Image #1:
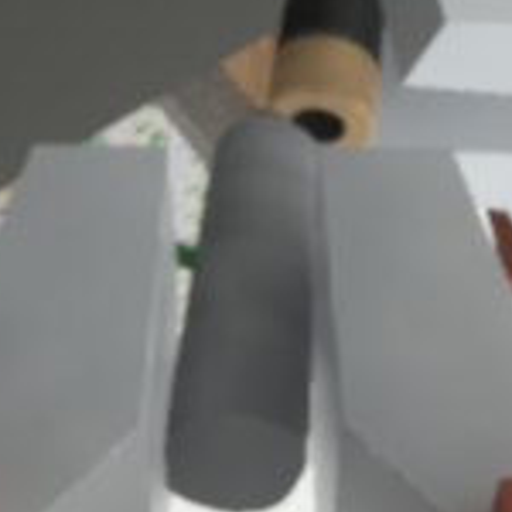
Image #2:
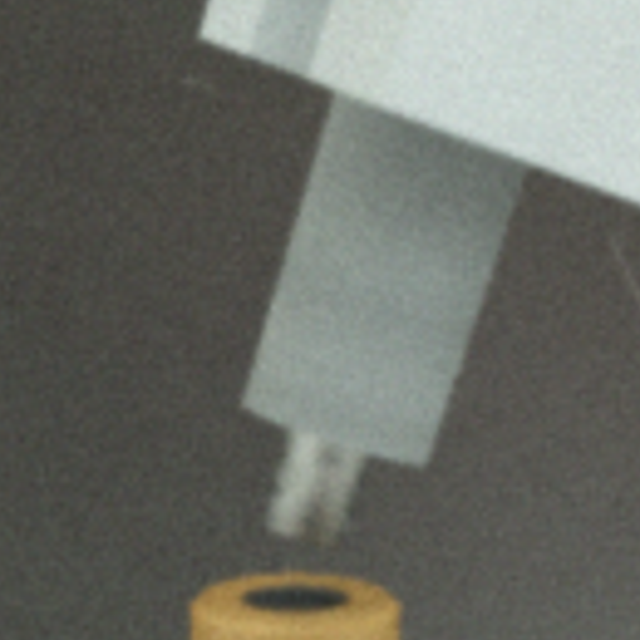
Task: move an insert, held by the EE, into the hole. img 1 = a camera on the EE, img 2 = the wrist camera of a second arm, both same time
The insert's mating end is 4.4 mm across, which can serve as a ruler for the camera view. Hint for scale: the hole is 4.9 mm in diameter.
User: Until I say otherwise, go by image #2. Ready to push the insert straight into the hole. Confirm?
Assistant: Not yet. Swing the insert's back end 17° left, pivoting on its tip. Shift the insert 4.5 mm closer to the camera. Then slide it straight in.
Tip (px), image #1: (267, 127)
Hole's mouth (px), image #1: (317, 126)
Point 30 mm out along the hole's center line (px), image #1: (268, 454)
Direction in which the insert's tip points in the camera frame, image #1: [0.05, -0.58, 0.81]
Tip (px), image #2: (302, 532)
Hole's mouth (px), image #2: (295, 598)
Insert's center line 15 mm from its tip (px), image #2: (399, 228)
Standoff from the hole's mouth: 2.1 mm
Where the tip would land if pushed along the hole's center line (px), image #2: (302, 574)
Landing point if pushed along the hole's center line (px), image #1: (270, 108)
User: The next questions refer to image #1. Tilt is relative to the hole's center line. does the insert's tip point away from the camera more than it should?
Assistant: yes
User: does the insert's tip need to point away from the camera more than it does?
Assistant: no
